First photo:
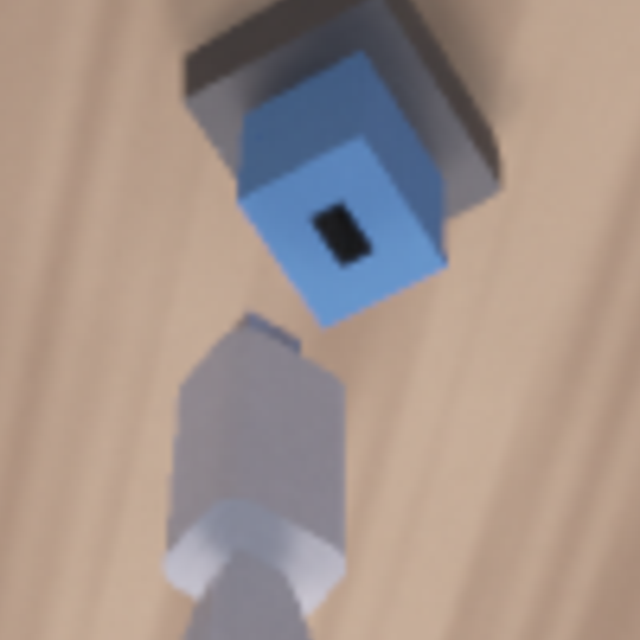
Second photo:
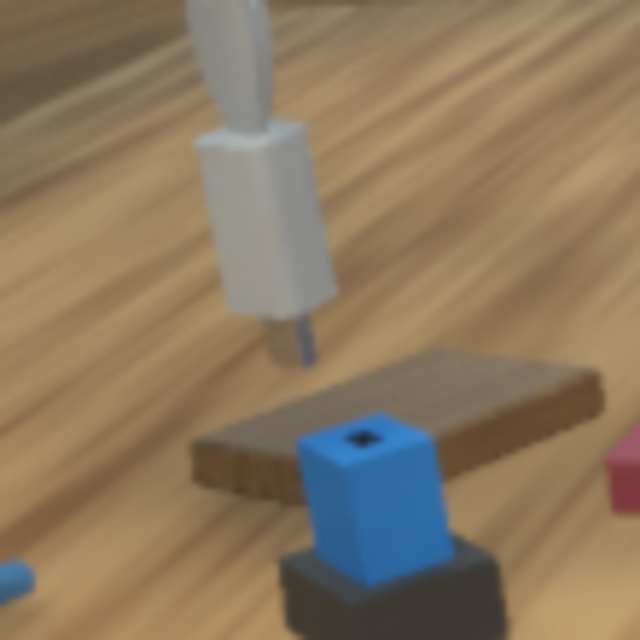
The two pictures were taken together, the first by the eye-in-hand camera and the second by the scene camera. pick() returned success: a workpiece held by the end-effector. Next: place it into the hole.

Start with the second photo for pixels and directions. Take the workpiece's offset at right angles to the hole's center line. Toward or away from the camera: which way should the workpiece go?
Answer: Away from the camera
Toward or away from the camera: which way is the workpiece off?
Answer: Toward the camera
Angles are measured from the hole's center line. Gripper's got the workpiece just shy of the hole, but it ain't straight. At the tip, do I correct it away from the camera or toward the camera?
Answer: Toward
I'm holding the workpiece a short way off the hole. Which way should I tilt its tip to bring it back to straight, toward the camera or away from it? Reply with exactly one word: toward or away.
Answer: toward
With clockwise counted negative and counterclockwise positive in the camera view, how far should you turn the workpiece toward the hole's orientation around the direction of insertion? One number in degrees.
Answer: -24°
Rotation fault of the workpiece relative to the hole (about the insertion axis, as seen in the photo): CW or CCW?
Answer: CCW
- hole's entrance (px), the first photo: (341, 234)
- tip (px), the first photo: (264, 336)
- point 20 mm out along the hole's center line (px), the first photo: (338, 411)
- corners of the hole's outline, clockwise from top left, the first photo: (306, 217), (342, 199), (376, 251), (341, 269)
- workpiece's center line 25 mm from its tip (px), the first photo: (252, 603)
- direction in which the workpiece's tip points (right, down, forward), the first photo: [0.06, -0.66, 0.75]
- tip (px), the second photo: (294, 364)
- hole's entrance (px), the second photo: (363, 438)
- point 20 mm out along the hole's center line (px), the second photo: (323, 227)
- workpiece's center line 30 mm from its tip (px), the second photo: (232, 45)
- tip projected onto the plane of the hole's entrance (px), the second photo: (311, 453)
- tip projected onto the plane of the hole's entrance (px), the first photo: (268, 264)
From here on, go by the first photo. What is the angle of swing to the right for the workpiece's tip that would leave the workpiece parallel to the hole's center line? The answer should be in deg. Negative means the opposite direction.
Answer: 0
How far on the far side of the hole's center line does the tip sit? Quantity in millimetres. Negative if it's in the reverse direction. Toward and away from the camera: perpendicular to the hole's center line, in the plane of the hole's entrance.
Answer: 2.3
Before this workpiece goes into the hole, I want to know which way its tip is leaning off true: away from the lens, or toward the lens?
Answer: Toward the lens
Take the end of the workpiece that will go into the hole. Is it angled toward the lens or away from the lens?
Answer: Toward the lens
